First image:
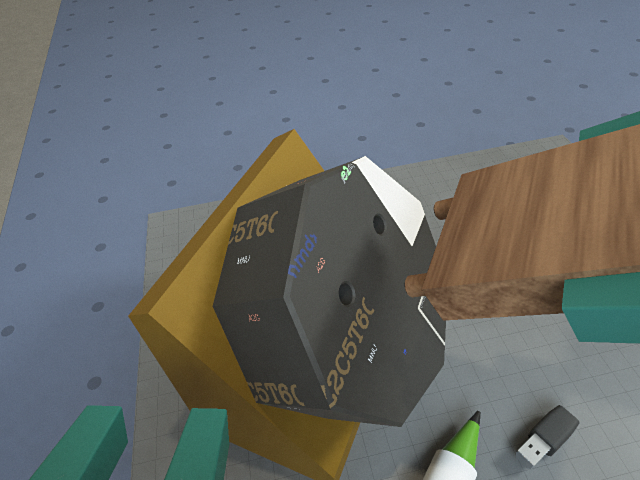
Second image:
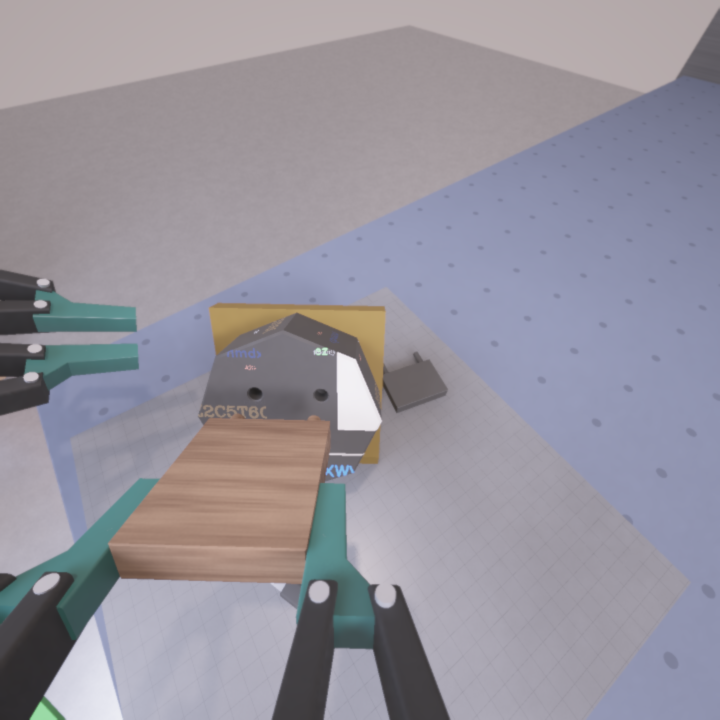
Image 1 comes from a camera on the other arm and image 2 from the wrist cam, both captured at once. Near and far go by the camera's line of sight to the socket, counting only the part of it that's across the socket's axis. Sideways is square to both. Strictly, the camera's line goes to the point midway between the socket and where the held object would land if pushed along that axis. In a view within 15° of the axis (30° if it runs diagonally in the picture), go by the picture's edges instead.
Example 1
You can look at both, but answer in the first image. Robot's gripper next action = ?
It's lined up and straight, so guide it straight in.

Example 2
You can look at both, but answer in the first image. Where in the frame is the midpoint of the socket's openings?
(364, 257)

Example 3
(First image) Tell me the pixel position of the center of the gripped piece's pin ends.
(424, 246)

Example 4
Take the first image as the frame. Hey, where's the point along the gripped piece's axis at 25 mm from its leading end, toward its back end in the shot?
(499, 232)

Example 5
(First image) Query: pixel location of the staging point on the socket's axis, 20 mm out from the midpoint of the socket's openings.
(412, 248)

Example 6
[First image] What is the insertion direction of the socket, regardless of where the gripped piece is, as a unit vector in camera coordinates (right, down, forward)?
[-0.73, 0.17, 0.66]

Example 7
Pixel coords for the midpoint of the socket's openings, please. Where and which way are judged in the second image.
(288, 395)

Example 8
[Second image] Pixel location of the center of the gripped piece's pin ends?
(276, 420)

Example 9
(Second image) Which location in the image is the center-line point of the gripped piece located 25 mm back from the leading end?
(261, 453)

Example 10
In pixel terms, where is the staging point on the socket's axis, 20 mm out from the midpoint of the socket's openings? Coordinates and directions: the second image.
(279, 414)

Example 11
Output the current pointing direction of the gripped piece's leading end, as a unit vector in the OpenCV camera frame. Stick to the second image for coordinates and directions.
[0.02, -0.37, 0.93]

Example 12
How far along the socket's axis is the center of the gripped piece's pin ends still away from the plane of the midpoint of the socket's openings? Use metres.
0.025 m

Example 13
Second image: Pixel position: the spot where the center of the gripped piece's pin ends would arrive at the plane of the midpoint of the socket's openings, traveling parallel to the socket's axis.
(288, 395)

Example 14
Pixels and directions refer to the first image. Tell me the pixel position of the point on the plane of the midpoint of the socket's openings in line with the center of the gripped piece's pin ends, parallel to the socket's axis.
(364, 257)
